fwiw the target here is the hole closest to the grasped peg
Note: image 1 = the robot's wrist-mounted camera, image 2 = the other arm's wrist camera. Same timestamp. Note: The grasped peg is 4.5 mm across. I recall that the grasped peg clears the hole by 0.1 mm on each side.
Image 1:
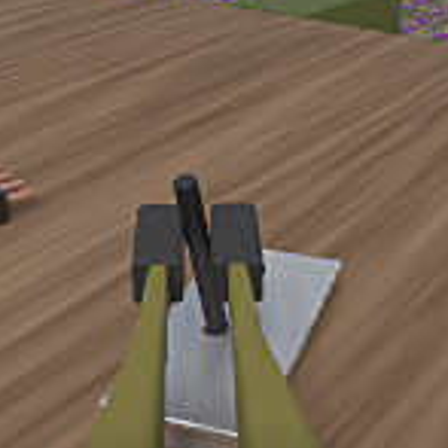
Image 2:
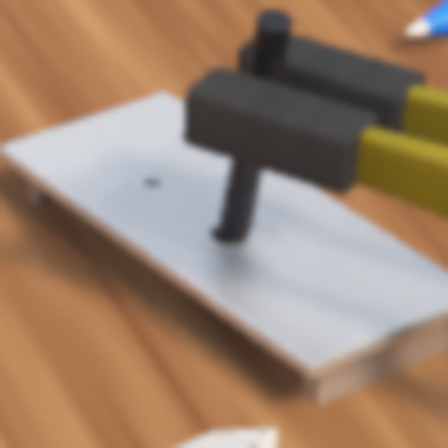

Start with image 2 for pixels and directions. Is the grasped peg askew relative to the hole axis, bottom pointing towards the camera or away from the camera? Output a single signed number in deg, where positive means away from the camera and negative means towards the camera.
+13
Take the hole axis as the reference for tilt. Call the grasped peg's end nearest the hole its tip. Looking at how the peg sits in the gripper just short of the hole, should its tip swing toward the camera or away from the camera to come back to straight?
Its tip should swing 13° toward the camera.
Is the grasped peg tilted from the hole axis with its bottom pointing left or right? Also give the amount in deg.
4° left
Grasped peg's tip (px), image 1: (217, 326)
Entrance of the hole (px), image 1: (214, 328)
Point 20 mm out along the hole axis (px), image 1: (213, 241)
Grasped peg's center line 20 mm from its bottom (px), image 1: (200, 250)
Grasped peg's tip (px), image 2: (234, 228)
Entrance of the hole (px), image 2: (229, 234)
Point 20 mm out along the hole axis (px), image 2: (240, 101)
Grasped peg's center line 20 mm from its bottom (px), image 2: (256, 116)
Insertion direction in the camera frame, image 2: [-0.05, 0.83, 0.56]
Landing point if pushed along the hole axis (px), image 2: (234, 233)
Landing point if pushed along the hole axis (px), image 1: (217, 329)
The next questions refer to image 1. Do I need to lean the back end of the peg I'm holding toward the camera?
No.
